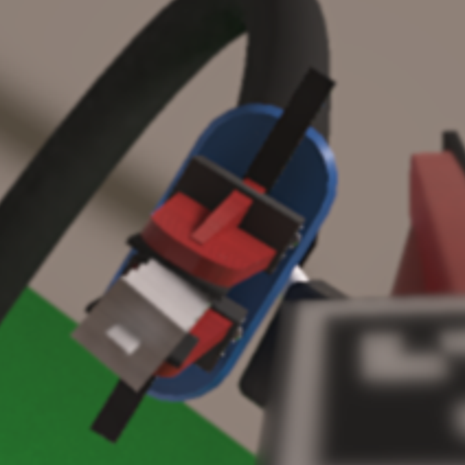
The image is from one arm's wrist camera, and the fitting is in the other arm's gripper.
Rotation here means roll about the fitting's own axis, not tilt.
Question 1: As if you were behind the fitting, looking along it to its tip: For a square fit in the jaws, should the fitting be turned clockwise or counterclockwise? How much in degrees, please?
clockwise, 9°
